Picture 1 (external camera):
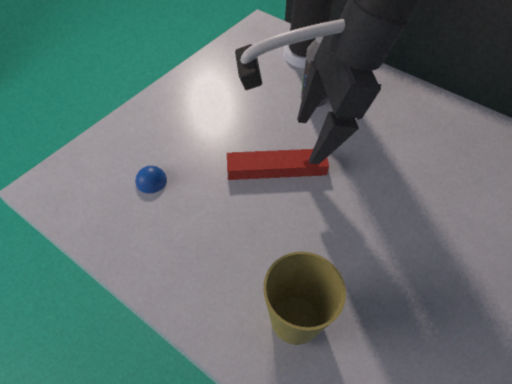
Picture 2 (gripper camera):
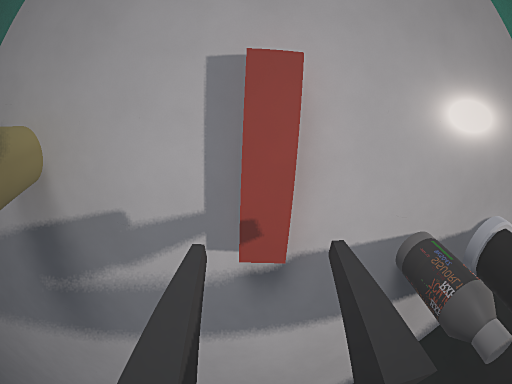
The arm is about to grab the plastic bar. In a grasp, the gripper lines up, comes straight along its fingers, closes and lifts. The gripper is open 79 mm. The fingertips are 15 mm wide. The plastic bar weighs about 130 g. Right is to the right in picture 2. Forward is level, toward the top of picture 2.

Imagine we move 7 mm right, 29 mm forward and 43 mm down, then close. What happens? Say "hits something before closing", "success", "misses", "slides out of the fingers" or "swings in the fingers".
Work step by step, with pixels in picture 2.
Open fingertips: [220, 185] and [327, 183]
Their height above the table: 20 mm
Way in: clear.
The fingers overlap it by 6 mm from their tips.
Width at the pads: 38 mm
Once gripped, the pads press on it head-on.
Weight: about 130 g
Center of mass: [267, 162]
The pads can hold that.
Answer: success

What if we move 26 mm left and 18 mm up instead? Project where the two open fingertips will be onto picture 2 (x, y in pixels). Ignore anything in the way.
[157, 265] and [293, 265]

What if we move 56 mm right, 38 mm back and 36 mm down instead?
[284, 265] and [372, 258]
